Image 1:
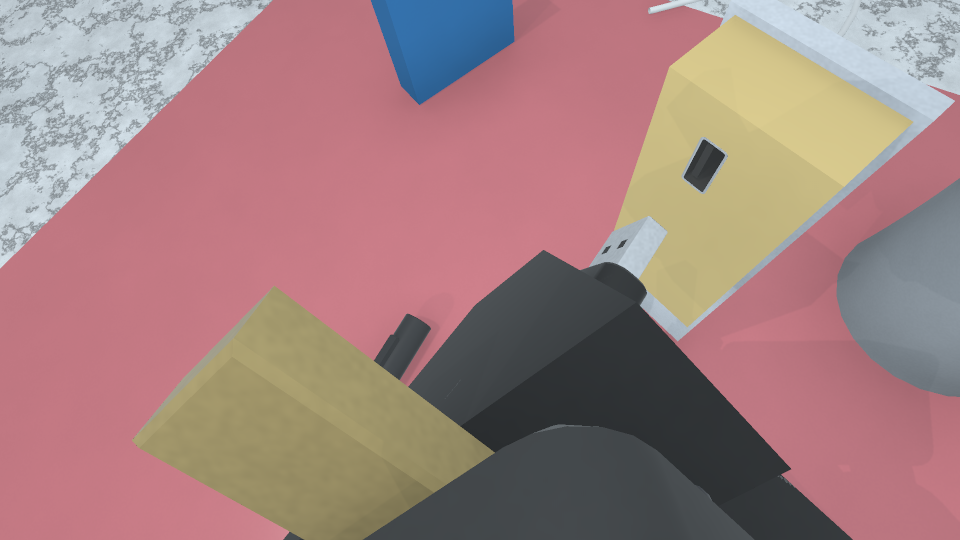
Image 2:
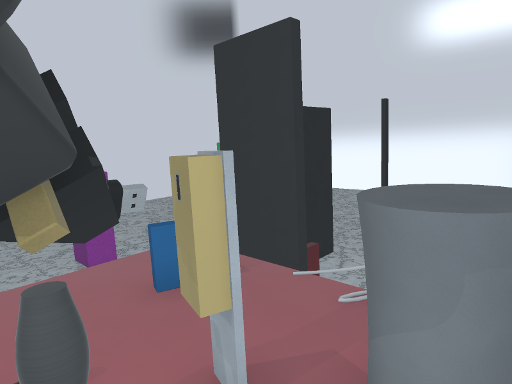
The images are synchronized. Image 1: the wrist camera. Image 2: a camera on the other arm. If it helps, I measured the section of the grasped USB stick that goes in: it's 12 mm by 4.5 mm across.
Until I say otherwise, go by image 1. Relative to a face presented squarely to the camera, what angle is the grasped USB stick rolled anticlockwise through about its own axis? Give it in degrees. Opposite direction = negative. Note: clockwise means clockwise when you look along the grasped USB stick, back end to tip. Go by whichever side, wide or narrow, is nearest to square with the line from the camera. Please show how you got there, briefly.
Across its tip, its midline runs from [629, 223] to [648, 239]
Square to the camera, that would run from [627, 224] to [650, 237]
So it's rolled about 21° clockwise
Final answer: -21
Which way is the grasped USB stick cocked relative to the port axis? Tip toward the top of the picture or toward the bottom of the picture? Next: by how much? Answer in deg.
Up, 14 degrees
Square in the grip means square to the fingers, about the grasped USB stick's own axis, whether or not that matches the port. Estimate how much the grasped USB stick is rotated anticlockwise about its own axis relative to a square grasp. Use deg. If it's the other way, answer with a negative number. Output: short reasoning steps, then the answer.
Across its tip, its midline runs from [629, 223] to [648, 239]
Square in the fingers, that would run from [631, 222] to [645, 239]
So it's rolled about 14° anticlockwise
Final answer: +14
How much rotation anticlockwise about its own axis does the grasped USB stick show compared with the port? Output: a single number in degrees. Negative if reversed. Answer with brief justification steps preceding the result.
Across its tip, its midline runs from [629, 223] to [648, 239]
Matched to the port, that would run from [627, 225] to [650, 237]
So it's rolled about 25° clockwise
Final answer: -25
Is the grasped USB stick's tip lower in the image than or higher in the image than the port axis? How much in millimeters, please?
Lower, 1.3 mm
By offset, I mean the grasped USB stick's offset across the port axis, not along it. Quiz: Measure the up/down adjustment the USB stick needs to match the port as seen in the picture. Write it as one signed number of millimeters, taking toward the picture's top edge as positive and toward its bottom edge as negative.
+1.3 mm
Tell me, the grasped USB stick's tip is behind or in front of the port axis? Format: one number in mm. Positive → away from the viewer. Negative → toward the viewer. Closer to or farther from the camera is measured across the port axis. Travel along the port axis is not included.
+2.3
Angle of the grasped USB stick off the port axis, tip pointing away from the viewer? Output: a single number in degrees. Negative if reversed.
+5
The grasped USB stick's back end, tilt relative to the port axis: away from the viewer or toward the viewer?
Toward
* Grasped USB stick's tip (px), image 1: [638, 231]
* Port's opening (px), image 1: [703, 167]
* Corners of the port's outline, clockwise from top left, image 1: [703, 138], [726, 154], [702, 192], [683, 177]
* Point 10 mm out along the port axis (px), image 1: [664, 199]
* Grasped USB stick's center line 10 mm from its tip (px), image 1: [611, 273]
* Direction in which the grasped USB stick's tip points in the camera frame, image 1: [0.58, -0.77, 0.28]
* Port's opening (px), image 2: [178, 187]
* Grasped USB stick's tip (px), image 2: [143, 196]
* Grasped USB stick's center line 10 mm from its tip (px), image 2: [122, 199]
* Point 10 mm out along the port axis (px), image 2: [157, 189]
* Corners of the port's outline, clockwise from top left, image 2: [175, 174], [178, 175], [180, 200], [178, 199]
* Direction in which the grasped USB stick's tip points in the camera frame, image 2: [0.72, -0.11, 0.68]
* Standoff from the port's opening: 16.6 mm
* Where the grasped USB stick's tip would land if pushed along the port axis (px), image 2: [179, 192]
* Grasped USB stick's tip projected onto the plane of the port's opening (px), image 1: [701, 177]
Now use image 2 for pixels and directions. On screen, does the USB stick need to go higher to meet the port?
Yes
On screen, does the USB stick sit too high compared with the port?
No
